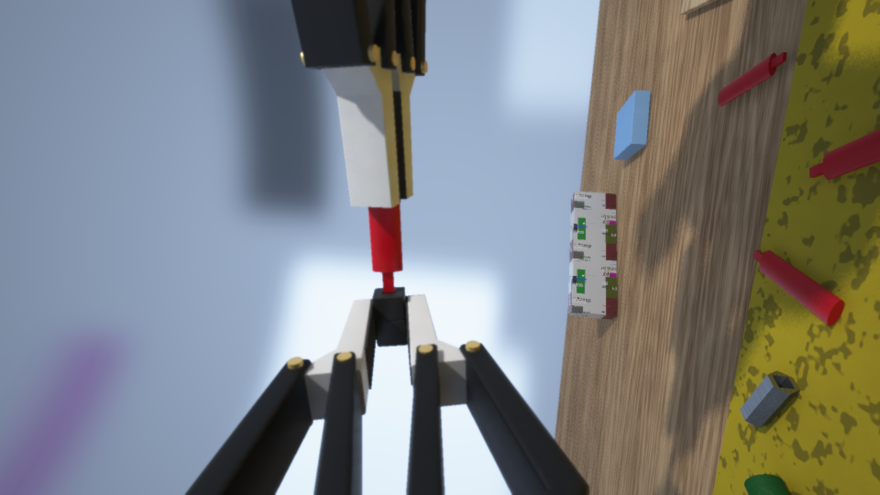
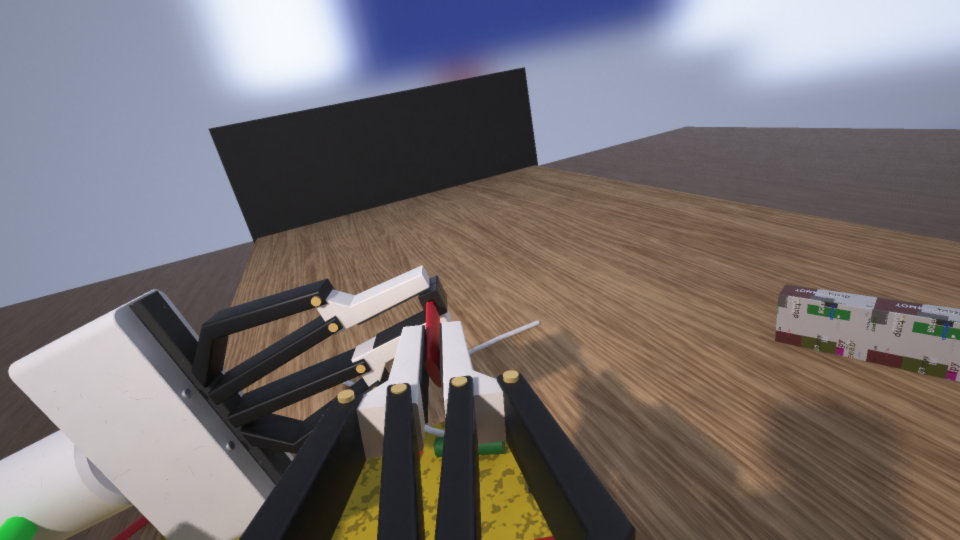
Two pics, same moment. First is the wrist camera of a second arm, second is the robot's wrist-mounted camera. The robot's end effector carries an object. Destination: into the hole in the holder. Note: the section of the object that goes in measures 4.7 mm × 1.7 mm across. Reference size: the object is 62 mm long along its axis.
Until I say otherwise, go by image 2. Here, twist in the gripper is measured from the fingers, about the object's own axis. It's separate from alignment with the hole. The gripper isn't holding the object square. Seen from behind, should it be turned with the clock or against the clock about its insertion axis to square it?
It should be turned with the clock.

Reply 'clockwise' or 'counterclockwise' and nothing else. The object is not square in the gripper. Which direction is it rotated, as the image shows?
counterclockwise

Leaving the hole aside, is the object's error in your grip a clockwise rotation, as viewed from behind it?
No

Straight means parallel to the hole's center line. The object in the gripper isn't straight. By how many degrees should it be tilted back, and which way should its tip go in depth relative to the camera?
2°, tip away from the camera

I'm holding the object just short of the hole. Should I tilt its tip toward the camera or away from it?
Away from the camera.

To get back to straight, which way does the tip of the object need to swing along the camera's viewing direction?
Away from the camera
